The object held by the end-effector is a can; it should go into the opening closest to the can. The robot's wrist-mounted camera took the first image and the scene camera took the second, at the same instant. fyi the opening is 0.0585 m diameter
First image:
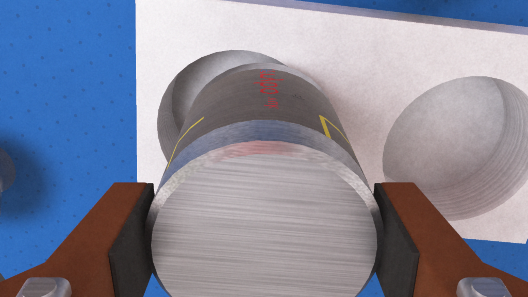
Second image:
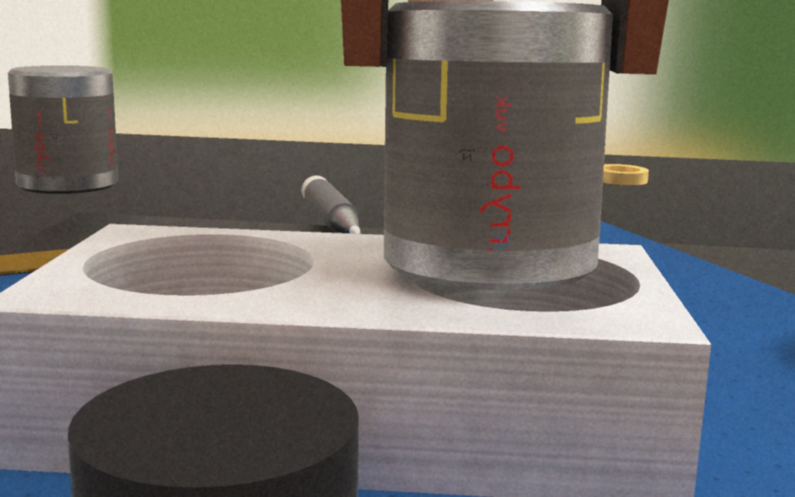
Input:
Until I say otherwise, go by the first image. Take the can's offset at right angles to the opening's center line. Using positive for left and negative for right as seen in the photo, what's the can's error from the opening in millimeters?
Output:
-8.5 mm

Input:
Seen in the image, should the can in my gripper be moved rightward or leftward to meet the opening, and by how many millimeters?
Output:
Leftward, 8.5 mm

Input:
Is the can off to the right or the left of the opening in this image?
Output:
The right

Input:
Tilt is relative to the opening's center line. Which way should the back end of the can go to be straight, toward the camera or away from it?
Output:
Toward the camera, by 2.5°.

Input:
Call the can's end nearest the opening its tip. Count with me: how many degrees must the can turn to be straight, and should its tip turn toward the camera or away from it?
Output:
2.5 degrees, away from the camera.

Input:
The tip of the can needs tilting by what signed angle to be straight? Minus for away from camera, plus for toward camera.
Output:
-2.5°
